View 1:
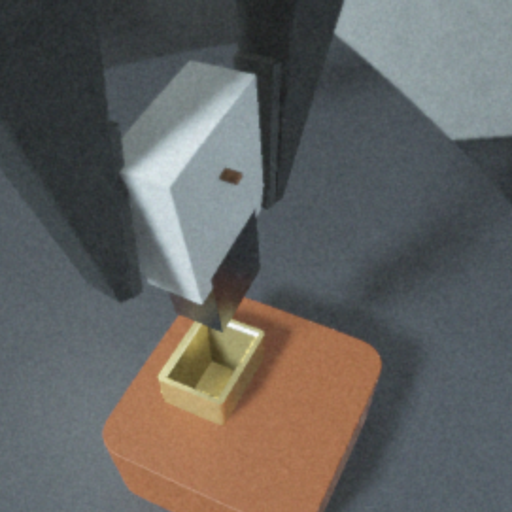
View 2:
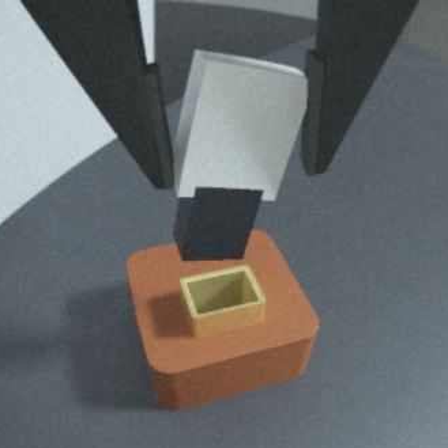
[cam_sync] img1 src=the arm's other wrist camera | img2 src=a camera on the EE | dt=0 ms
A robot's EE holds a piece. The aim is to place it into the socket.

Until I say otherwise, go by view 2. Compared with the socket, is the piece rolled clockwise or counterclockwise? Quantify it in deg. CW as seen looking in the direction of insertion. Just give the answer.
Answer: clockwise, 1.2 deg
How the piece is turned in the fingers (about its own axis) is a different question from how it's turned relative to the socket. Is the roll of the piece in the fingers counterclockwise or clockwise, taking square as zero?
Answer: counterclockwise
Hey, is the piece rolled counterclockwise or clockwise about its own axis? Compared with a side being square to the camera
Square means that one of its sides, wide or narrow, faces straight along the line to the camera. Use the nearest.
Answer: counterclockwise
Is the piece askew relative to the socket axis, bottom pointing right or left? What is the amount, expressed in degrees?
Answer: left, 10.5 deg
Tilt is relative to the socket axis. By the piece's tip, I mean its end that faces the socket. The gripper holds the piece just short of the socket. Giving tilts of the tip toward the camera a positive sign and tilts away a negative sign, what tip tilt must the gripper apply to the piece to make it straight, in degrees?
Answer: -6.3°
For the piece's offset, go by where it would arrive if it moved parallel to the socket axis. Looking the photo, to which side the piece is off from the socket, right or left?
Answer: Left
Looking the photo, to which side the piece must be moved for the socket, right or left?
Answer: Right
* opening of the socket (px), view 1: [211, 354]
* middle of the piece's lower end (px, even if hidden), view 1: [219, 292]
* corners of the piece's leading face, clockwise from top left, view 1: [215, 255], [258, 272], [223, 332], [178, 314]
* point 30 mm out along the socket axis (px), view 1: [202, 270]
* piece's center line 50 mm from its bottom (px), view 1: [184, 135]
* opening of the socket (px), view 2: [222, 290]
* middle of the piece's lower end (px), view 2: [207, 248]
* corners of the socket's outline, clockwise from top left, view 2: [185, 281], [244, 269], [259, 299], [197, 313]
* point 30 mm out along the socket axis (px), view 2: [224, 215]
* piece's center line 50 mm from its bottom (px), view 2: [251, 80]
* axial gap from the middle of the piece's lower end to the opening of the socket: 18.6 mm
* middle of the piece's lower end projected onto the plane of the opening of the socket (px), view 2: [207, 291]
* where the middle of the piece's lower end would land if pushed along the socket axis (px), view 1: [223, 341]
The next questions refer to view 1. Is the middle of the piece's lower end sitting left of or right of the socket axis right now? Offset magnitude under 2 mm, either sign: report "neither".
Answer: right
